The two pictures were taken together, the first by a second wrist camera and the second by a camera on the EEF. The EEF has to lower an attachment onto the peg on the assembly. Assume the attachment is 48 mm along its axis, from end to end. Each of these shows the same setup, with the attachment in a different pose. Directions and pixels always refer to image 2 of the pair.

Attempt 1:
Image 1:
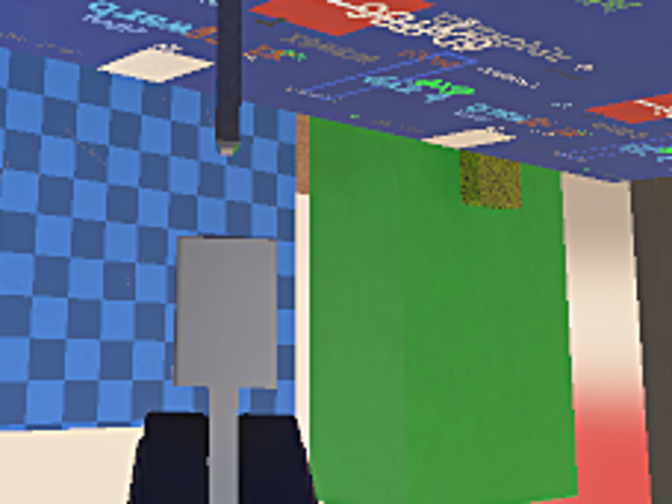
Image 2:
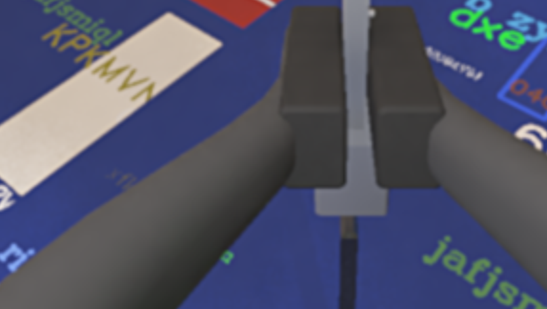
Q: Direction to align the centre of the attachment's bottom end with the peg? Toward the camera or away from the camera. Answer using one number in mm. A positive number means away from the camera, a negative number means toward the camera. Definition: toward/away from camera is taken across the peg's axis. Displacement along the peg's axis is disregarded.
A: 0.0
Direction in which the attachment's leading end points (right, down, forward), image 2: [0.01, 0.81, 0.58]

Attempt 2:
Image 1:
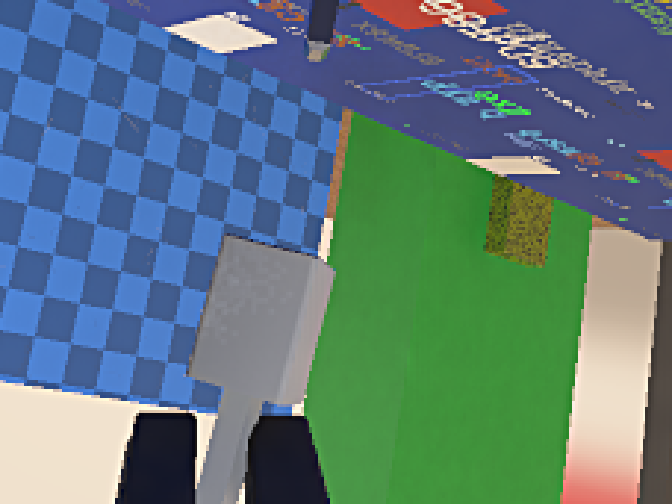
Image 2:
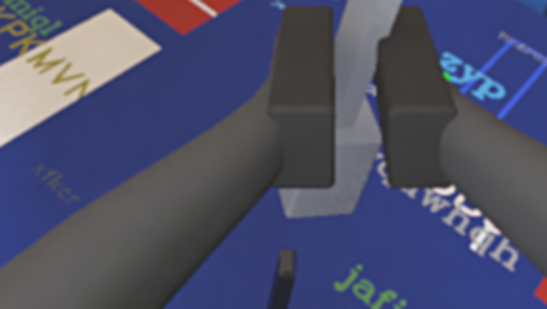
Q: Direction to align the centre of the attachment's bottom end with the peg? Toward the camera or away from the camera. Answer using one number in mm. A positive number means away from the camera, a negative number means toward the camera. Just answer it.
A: 1.2
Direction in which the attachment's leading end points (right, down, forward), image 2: [-0.24, 0.81, 0.54]
